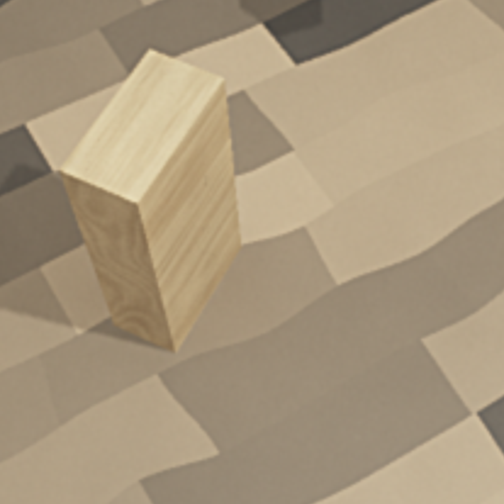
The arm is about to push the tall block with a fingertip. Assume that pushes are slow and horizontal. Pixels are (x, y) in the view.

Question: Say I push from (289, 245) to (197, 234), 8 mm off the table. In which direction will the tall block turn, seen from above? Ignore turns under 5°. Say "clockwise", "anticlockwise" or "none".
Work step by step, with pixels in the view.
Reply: In the view, it goes mostly left.
The center of mass is at (163, 213). Projected to the push's height, it's at (176, 272).
The push's line passes above the center of mass.
Pushing left, above the center of mass, turns it counterclockwise.
Answer: anticlockwise
